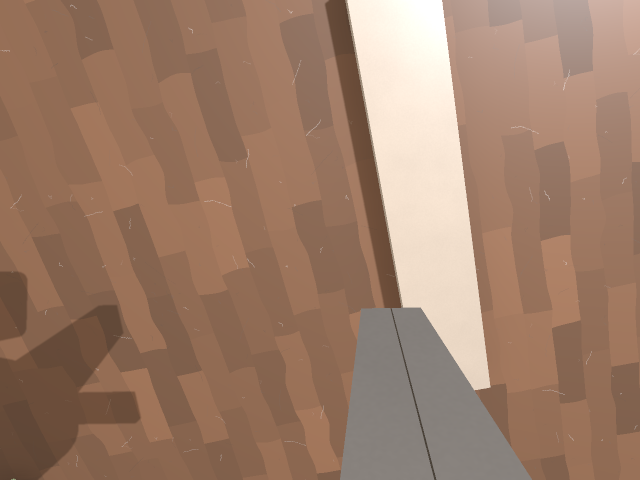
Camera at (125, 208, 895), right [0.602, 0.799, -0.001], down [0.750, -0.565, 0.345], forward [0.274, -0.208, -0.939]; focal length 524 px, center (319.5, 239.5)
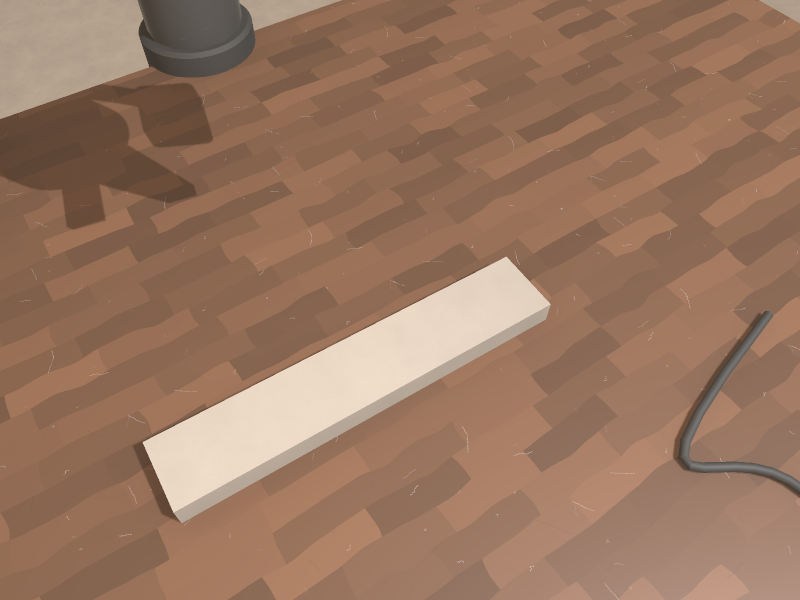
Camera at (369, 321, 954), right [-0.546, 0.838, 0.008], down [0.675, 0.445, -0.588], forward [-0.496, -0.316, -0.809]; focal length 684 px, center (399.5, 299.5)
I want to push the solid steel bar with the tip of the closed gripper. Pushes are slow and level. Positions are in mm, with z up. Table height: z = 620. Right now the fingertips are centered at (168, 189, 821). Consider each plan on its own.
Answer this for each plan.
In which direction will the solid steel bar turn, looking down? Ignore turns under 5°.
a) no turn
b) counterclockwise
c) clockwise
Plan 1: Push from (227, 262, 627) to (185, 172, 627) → b
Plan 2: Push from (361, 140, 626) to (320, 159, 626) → a
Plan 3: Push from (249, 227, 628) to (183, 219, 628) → b
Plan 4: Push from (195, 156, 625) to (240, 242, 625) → c
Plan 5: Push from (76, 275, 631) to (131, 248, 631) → a
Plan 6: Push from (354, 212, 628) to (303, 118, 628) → c
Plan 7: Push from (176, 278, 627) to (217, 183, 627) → b
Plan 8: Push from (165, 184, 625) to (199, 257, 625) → c
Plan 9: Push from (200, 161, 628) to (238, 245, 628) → c
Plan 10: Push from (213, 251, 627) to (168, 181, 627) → b
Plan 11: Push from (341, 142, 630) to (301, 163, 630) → a
